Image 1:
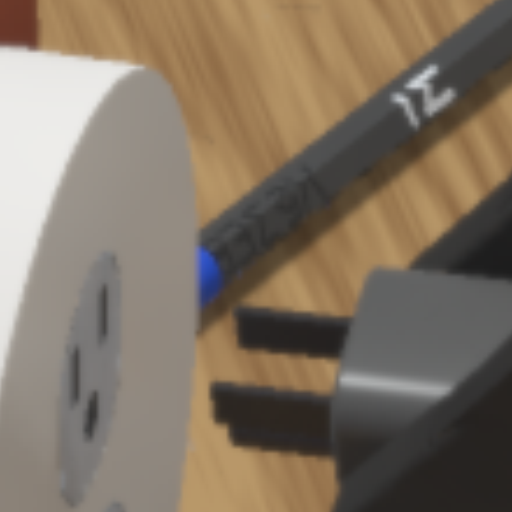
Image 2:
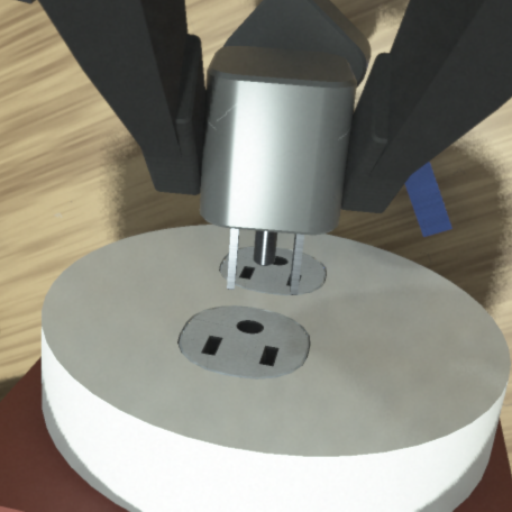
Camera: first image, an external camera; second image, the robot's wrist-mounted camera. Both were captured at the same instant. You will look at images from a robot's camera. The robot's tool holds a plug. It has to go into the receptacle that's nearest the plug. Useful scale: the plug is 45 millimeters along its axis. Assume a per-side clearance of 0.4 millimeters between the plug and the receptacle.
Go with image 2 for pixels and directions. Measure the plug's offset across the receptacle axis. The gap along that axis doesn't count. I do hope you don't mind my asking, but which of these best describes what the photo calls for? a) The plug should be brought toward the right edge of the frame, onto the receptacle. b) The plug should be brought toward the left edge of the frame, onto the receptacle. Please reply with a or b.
b
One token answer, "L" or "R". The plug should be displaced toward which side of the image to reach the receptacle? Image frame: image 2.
L
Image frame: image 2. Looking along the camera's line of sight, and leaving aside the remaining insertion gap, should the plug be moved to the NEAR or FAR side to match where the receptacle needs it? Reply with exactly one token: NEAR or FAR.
FAR
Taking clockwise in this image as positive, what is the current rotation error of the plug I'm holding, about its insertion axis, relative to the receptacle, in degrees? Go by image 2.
-9°
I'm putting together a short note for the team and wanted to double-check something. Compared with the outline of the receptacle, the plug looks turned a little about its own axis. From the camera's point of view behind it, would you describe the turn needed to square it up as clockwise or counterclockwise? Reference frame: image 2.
Clockwise
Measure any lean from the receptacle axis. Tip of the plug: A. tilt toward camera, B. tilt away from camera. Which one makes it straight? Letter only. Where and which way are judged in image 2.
A
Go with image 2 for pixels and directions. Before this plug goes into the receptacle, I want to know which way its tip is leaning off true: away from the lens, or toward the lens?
Away from the lens
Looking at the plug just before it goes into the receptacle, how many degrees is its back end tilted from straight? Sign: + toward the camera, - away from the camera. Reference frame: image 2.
+2°
